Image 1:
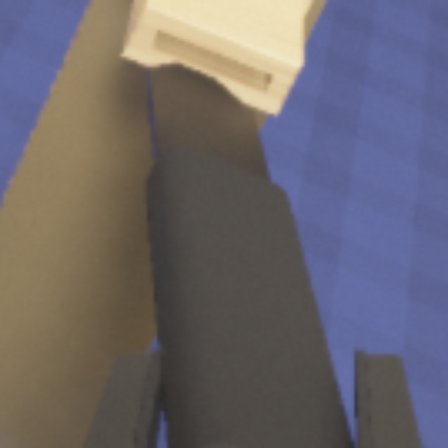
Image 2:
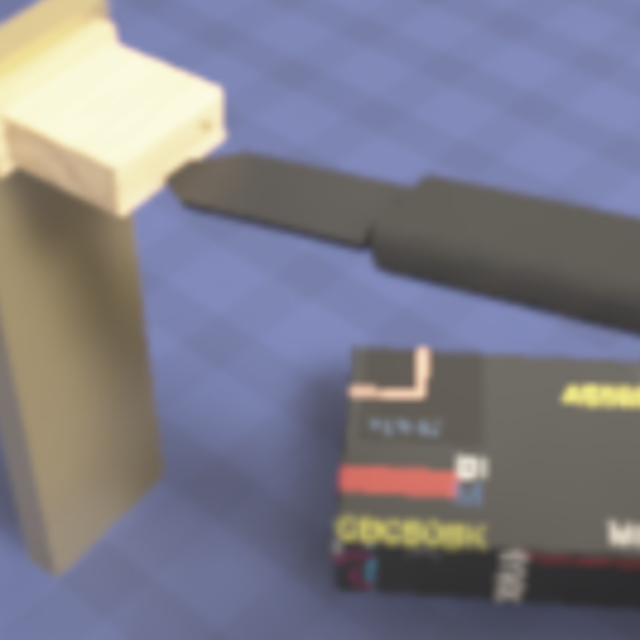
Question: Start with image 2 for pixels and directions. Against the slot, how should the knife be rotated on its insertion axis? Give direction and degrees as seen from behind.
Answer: Anticlockwise 4°
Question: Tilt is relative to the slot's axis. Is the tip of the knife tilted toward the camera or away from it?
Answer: away
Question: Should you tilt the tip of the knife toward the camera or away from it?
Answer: toward
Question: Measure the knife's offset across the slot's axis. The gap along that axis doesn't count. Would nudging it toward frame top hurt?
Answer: No
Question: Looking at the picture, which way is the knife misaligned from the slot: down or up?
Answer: Down
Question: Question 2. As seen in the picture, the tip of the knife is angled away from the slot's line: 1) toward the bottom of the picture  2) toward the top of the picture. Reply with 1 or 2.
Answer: 1
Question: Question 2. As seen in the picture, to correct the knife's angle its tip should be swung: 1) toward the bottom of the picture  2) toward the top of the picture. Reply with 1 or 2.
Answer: 2
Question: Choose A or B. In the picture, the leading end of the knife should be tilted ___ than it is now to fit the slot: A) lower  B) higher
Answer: B
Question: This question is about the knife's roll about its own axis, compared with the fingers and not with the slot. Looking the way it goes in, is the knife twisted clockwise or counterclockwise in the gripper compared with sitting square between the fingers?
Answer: It's twisted clockwise in the gripper.
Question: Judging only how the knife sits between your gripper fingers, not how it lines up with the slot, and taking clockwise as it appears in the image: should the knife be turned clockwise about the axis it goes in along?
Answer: No
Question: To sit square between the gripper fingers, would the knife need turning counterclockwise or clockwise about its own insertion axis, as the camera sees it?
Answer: Counterclockwise
